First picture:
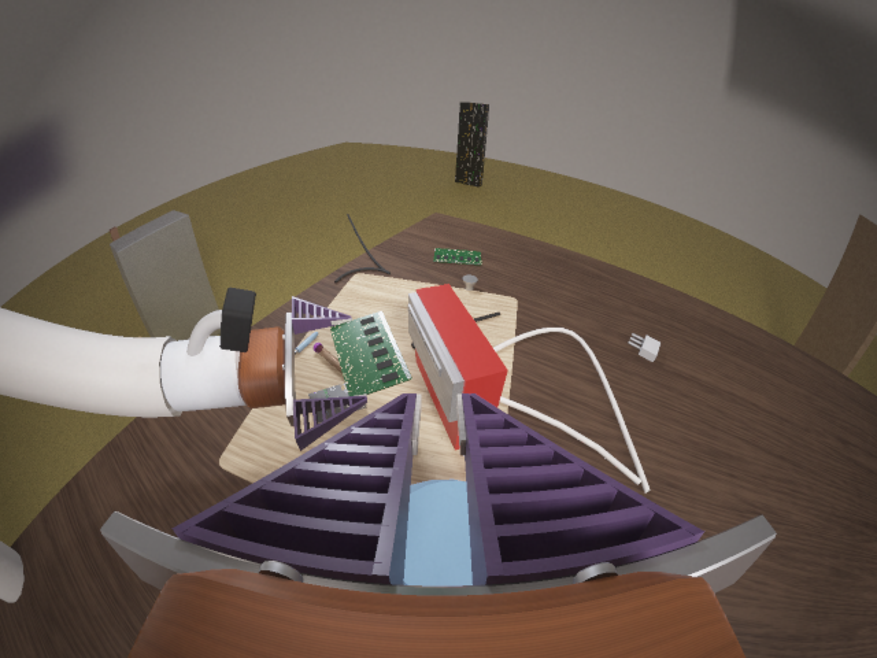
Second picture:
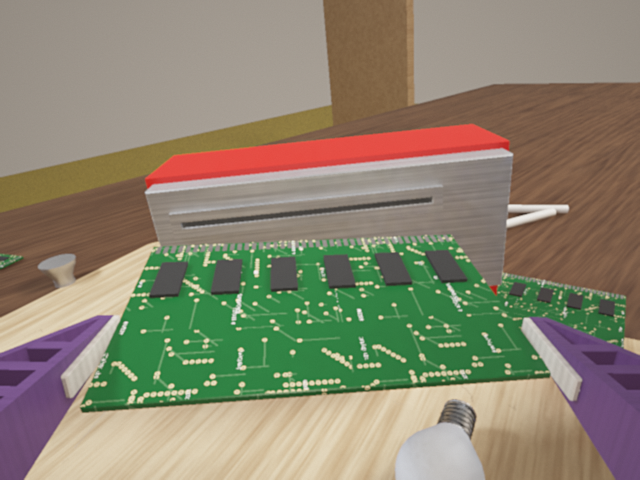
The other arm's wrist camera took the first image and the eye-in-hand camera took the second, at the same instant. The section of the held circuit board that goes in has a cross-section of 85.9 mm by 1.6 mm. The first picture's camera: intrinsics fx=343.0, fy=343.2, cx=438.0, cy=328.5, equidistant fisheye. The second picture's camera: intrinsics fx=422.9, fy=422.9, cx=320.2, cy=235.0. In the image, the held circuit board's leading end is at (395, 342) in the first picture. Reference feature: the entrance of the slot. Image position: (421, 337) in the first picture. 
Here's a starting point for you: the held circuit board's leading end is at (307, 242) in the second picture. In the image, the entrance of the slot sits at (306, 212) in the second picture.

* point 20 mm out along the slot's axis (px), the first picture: (400, 341)
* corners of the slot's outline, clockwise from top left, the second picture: (186, 222), (427, 197), (427, 203), (187, 227)
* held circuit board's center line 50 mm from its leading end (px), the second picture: (326, 378)
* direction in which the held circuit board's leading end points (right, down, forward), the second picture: [-0.10, -0.50, 0.86]
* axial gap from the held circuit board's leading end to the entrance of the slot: 0.024 m
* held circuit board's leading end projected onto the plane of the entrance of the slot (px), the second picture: (306, 212)
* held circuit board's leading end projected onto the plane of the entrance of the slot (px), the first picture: (421, 336)

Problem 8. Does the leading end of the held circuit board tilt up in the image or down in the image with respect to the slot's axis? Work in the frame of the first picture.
up

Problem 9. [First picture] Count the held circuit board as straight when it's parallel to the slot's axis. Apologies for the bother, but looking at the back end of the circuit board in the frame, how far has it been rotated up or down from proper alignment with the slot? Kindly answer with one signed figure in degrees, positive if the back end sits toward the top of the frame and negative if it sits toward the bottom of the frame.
-7°

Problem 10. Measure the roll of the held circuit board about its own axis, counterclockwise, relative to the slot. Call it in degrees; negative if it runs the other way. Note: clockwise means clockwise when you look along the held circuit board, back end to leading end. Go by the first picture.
-6

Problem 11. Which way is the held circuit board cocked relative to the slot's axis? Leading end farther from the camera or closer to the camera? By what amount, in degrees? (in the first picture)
closer, 2°
